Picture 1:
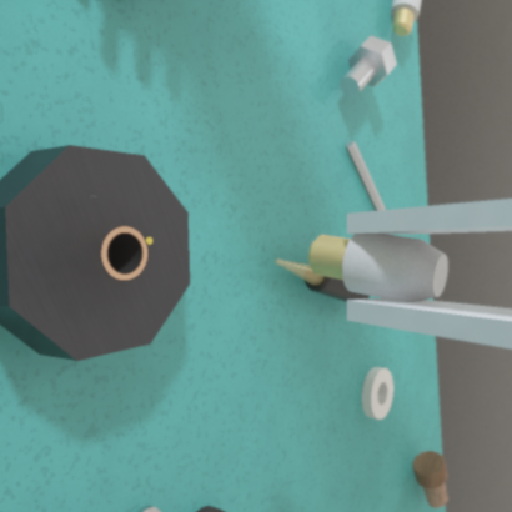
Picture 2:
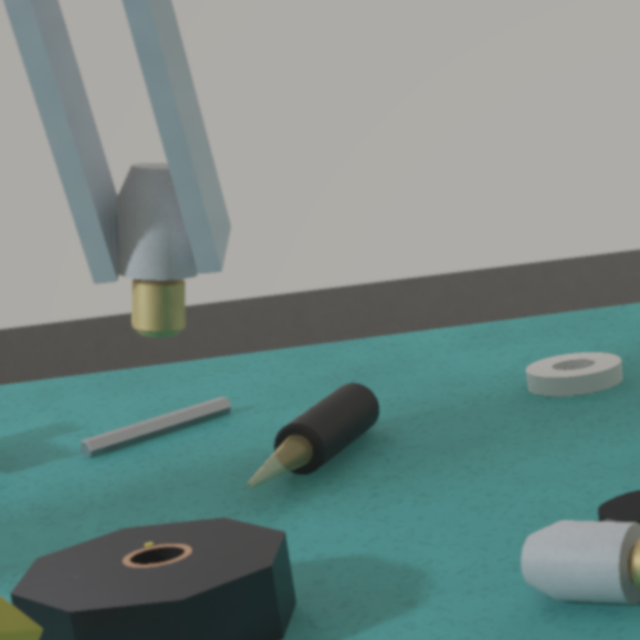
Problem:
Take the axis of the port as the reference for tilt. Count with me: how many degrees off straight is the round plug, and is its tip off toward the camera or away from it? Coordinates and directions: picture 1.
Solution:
3 degrees, toward the camera.
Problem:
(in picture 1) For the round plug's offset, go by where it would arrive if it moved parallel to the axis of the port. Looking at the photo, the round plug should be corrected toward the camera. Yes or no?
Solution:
Yes
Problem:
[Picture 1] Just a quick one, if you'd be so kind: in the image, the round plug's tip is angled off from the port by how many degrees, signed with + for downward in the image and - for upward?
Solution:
-8°
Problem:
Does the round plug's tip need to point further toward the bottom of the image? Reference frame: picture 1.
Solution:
Yes
